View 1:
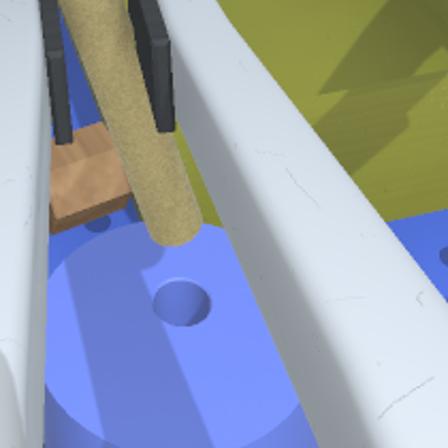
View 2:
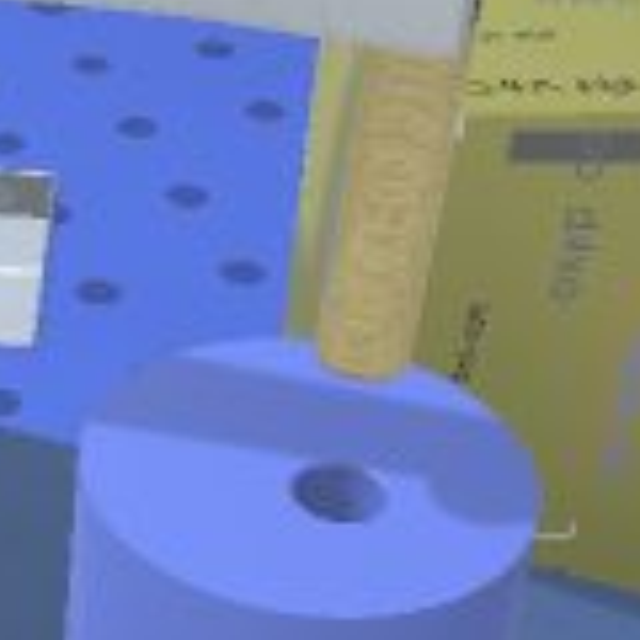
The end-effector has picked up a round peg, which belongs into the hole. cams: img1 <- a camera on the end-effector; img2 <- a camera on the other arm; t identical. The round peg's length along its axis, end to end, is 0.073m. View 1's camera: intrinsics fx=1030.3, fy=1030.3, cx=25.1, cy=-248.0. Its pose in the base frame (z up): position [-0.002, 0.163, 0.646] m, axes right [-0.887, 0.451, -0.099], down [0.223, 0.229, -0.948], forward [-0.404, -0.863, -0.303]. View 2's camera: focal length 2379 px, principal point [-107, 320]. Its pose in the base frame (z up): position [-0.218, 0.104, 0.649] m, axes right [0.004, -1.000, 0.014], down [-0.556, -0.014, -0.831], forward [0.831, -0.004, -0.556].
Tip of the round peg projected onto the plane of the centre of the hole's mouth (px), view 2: [340, 491]
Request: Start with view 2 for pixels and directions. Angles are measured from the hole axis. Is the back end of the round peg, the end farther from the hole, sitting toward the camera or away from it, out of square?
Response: Away from it
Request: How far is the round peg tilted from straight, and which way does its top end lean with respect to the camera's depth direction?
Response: 13 degrees, top end away from the camera
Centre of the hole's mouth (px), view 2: [341, 491]
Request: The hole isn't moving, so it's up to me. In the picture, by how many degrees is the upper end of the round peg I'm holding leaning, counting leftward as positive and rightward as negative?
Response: -2°
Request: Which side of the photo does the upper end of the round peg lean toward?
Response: The right.
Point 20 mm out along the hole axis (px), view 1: [173, 183]
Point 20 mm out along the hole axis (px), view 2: [371, 288]
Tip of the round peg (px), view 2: [359, 366]
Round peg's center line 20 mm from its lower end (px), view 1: [133, 112]
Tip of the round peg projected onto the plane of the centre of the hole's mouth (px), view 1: [181, 301]
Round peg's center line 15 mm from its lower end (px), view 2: [394, 189]
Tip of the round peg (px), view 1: [177, 228]
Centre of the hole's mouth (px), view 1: [181, 301]
